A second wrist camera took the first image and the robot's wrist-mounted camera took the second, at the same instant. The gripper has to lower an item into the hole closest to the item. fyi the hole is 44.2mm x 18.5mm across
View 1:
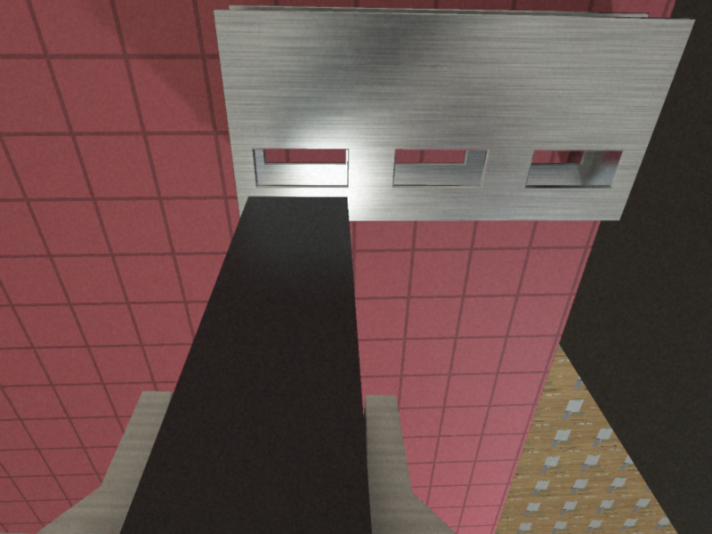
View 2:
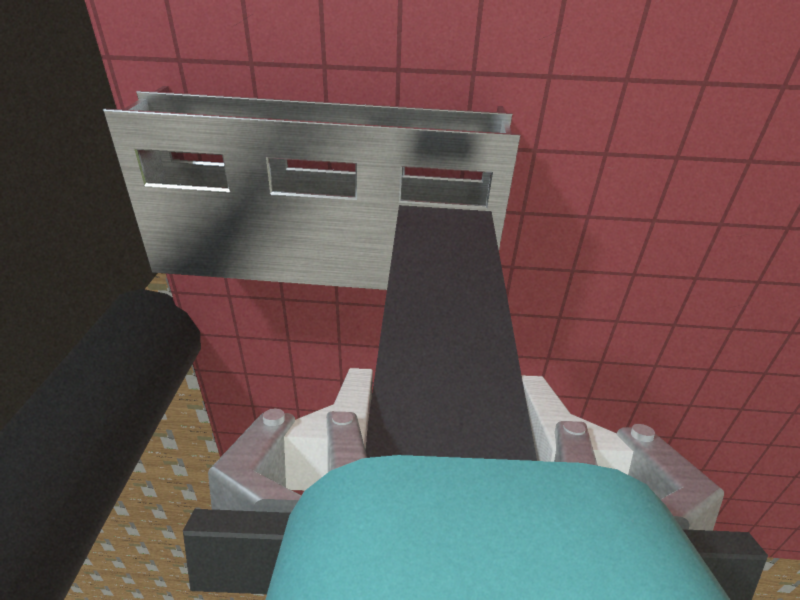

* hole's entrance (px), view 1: (301, 168)
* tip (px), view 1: (299, 211)
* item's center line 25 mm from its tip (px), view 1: (294, 242)
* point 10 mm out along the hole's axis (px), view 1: (300, 176)
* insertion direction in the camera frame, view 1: [-0.04, -0.54, 0.84]
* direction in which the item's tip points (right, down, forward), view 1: [-0.04, -0.54, 0.84]
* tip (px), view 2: (443, 222)
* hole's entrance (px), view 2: (444, 187)
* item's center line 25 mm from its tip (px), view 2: (444, 252)
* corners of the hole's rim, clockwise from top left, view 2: (402, 167), (491, 173), (485, 207), (400, 201)
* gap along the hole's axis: 42.3 mm
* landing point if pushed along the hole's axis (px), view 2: (443, 182)
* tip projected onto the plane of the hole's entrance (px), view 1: (304, 173)
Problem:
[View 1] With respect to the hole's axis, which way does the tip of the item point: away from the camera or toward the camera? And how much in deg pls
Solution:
0°
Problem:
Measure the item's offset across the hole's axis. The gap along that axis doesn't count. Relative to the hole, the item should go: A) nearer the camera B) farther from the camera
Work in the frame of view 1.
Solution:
A
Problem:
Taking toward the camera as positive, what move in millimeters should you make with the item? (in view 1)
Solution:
2.4 mm
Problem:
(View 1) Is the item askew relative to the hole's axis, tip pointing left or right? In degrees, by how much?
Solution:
0°
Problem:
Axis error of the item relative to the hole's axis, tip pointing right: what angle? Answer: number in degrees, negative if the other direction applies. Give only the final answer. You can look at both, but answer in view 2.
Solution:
0
